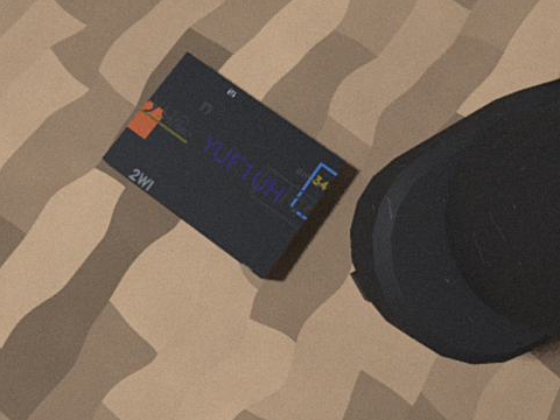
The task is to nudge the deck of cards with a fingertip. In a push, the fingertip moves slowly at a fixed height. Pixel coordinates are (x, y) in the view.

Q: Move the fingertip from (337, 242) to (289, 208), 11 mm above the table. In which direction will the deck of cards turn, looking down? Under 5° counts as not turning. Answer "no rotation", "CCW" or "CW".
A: no rotation
